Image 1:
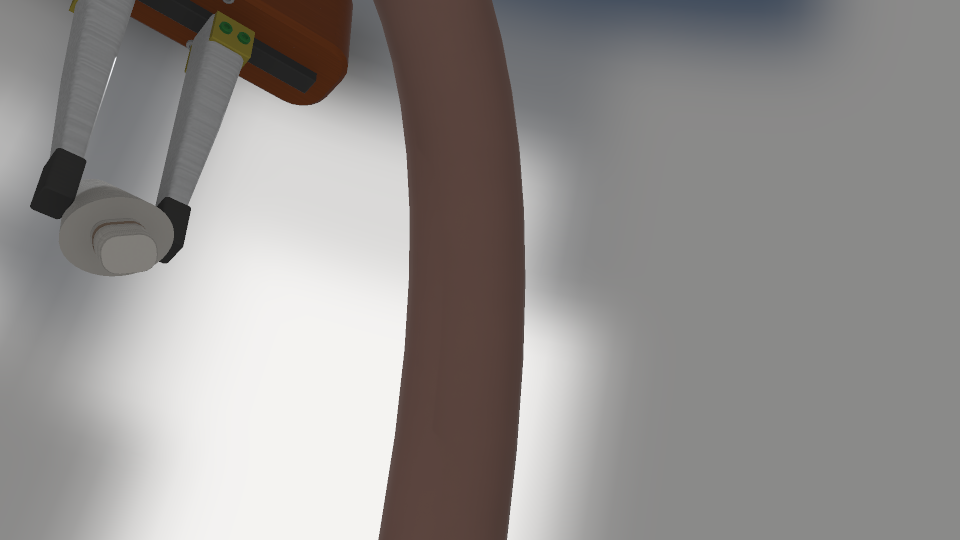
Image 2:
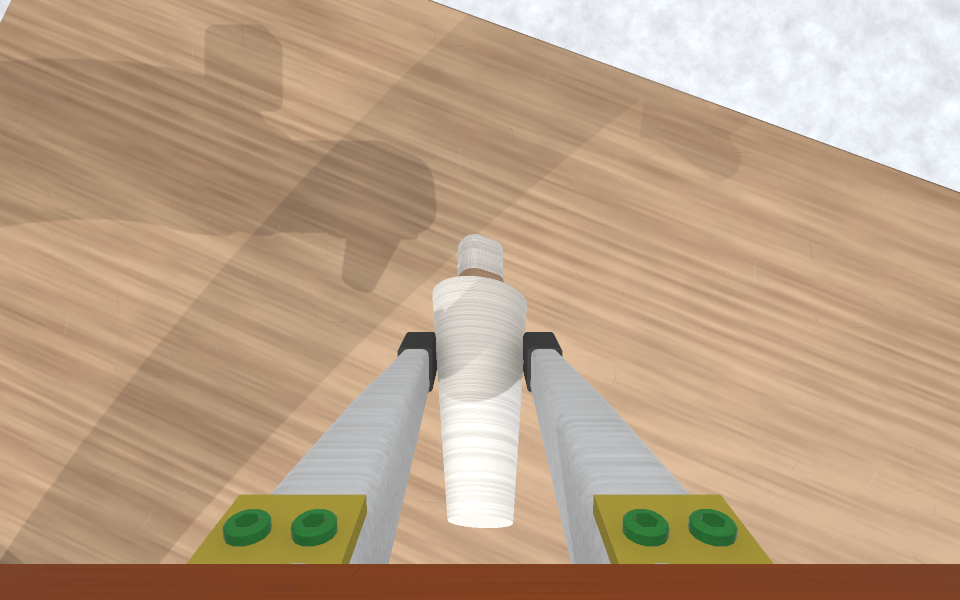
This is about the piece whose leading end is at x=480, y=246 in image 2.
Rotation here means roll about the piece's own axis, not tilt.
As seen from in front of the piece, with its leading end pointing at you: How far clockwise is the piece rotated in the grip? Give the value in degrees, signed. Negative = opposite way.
-29

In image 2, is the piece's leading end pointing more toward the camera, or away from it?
Away

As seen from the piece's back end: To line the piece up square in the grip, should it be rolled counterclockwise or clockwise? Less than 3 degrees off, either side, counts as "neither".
Counterclockwise
